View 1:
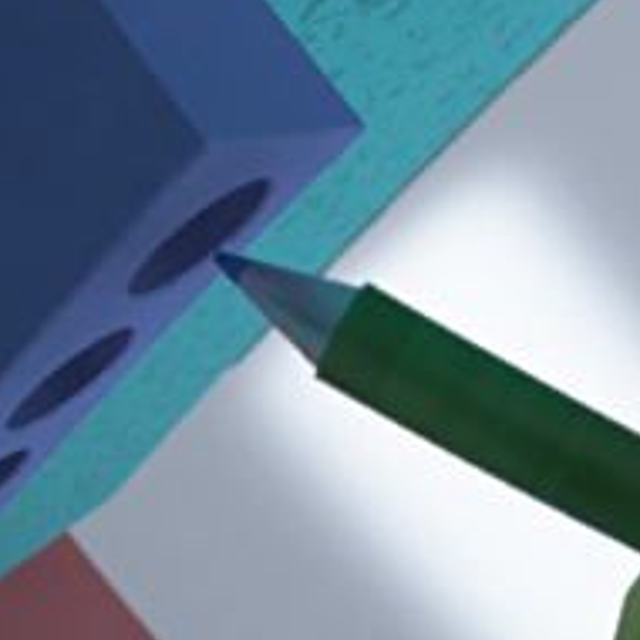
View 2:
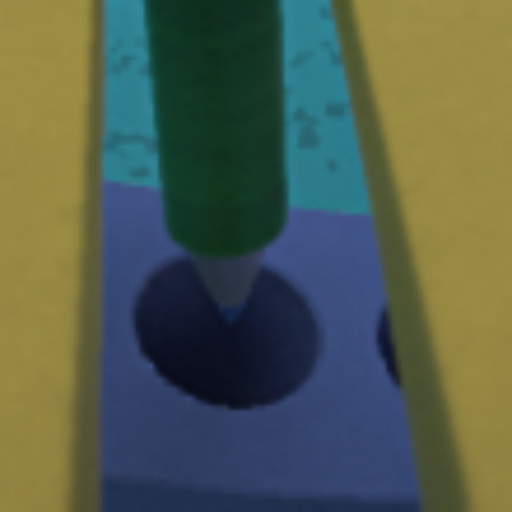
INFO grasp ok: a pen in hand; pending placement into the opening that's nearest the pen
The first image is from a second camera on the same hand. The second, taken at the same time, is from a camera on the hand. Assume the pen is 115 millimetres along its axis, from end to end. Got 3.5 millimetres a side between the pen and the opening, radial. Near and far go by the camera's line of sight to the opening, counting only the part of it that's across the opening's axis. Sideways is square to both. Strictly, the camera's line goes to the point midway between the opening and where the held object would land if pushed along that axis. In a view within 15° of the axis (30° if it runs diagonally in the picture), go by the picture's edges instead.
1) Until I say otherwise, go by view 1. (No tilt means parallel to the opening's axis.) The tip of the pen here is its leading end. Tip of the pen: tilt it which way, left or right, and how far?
21° to the right
